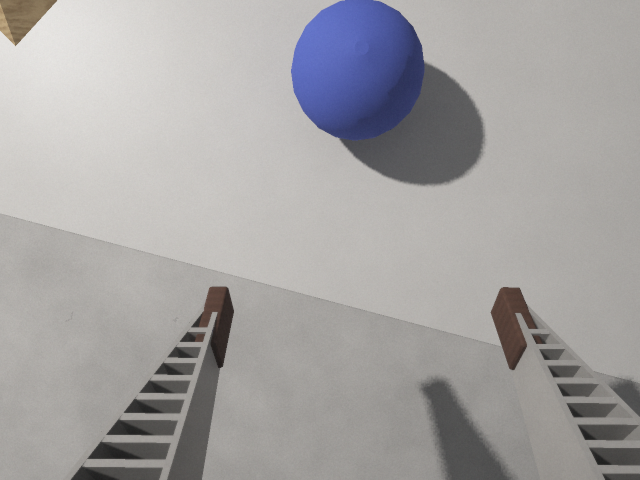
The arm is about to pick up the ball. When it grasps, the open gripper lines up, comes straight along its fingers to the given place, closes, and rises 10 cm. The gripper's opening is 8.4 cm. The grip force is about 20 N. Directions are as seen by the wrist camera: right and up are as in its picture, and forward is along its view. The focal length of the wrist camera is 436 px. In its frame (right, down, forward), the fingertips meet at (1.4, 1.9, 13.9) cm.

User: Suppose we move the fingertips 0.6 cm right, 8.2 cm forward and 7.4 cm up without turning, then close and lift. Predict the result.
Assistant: It slips out as the fingers close.

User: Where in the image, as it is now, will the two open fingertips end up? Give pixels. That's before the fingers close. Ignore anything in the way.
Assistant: (275, 131) and (441, 130)

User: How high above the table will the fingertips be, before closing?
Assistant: 1.5 cm

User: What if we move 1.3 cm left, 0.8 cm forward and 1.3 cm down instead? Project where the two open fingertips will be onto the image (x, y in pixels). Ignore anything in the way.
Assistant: (199, 333) and (447, 334)

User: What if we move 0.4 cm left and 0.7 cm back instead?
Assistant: (215, 303) and (492, 304)
